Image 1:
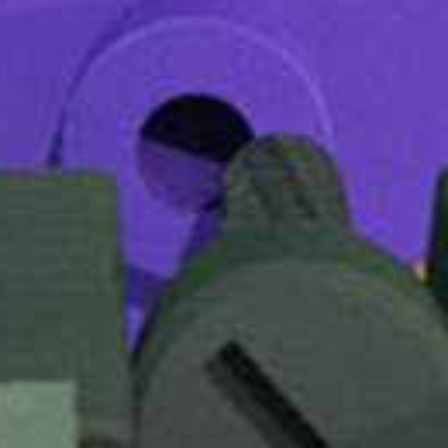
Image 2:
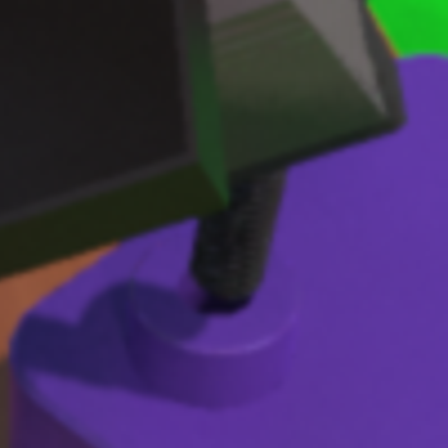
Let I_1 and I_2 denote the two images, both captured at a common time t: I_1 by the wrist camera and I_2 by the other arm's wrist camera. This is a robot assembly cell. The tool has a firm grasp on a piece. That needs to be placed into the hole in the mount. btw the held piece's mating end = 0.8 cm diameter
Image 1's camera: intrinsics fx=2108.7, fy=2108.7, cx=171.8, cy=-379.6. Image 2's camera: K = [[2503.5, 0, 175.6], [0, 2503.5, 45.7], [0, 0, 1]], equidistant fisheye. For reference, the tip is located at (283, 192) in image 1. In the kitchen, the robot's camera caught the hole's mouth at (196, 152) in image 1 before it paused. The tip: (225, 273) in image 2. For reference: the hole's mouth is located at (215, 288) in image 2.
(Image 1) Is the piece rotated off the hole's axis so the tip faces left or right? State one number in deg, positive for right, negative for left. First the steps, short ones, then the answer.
Tip at (283, 192)
30 mm back along its center line: (292, 335)
If it were straight, that would be at (297, 389)
The difference has a component of 4.7 px left
At about 20.35 px/mm, that's 4.7 / 20.35 = 0.2 mm
Its tail end leans asin(0.2 / 30) = 0° that way
=> 0
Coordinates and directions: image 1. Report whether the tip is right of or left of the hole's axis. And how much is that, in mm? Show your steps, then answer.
Tip at (283, 192), hole at (196, 152)
Gap along the axis ≈ 8.1 mm
Pushed straight in, it lands at (280, 153)
Its miss has a component of 84.5 px right
Scale that way ≈ 14.87 px/mm
Offset = 84.5 / 14.87 = 5.7 mm
=> Right, 5.7 mm
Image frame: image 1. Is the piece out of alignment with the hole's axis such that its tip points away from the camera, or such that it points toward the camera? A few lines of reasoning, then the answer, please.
If it were straight, the piece would be seen about 18° from end-on
It's seen about 13° from end-on
Its tail end leans 18 - 13 = 5° toward the camera, so its tip points away from the camera
=> Away
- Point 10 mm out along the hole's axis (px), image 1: (193, 201)
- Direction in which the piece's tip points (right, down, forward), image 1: [0.04, 0.04, 1.00]
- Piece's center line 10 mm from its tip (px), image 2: (241, 202)
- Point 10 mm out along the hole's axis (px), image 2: (221, 221)
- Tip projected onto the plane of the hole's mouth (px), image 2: (220, 327)
